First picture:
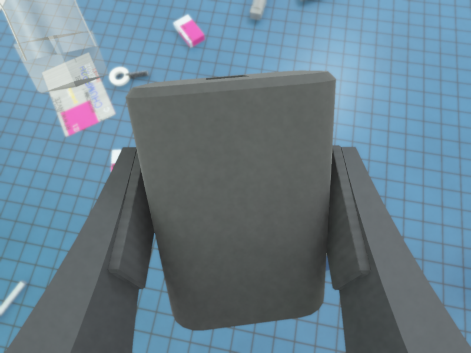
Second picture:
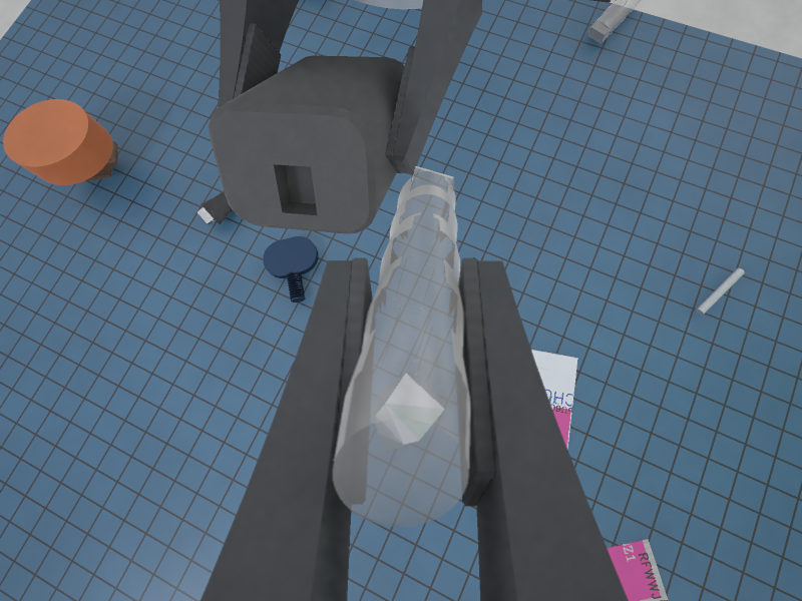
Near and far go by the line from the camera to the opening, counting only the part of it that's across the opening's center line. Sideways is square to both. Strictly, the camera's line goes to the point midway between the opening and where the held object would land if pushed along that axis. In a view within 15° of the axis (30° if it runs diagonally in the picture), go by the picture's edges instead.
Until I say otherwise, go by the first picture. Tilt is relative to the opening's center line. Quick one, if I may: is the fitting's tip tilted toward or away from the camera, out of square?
Away
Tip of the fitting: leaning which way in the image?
Right
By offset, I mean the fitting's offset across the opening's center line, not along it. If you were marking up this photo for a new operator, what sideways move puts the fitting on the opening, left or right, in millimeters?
Right, 32 mm
